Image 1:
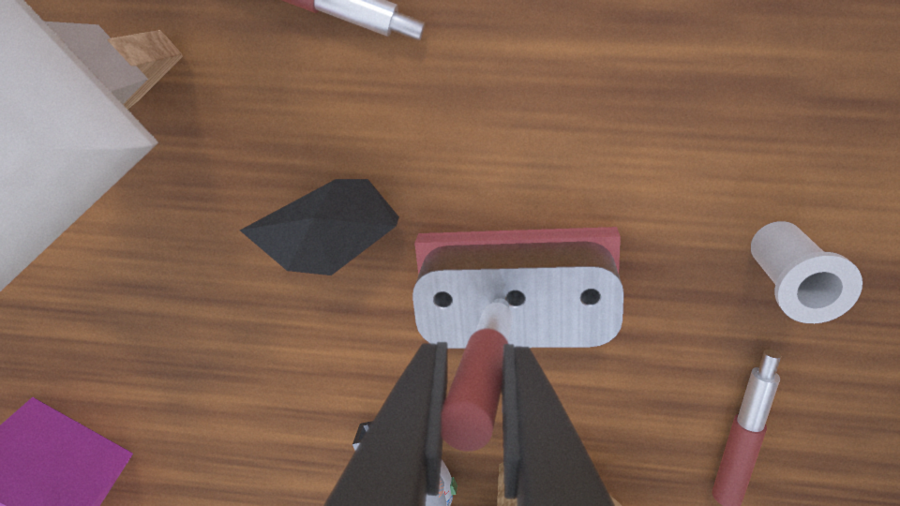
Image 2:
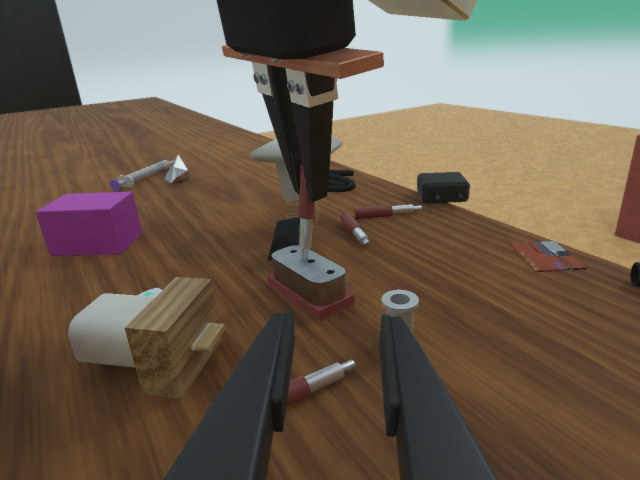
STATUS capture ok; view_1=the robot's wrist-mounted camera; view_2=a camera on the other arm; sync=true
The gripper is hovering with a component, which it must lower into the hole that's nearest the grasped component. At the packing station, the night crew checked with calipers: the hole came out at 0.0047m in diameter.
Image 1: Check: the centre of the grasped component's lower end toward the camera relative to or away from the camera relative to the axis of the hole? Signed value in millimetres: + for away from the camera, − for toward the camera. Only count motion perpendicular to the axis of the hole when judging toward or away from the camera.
+2.1
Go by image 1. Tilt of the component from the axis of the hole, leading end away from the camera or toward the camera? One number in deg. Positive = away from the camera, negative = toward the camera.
+10
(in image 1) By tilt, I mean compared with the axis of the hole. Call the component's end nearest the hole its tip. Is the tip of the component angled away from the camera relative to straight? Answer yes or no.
yes
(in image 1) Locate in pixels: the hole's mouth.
x=515, y=298
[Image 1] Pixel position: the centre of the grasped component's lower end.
x=500, y=306
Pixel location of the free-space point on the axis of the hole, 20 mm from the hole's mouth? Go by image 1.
x=514, y=344
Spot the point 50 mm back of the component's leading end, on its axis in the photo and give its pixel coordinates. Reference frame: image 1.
x=470, y=409
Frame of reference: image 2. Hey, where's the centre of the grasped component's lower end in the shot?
x=304, y=258
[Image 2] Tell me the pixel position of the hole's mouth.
x=310, y=260
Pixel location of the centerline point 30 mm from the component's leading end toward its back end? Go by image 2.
x=306, y=209
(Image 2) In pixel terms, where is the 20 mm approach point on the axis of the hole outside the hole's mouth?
x=308, y=229
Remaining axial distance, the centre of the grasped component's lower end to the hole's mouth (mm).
0.5 mm
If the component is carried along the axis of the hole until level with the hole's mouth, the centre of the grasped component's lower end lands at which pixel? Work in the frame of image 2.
x=304, y=259
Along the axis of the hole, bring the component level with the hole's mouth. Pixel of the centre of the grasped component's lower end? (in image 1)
x=500, y=305
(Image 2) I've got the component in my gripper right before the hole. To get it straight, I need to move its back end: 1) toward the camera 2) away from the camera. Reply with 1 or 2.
1
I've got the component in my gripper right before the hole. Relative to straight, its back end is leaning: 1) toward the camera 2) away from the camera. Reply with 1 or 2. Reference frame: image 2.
2
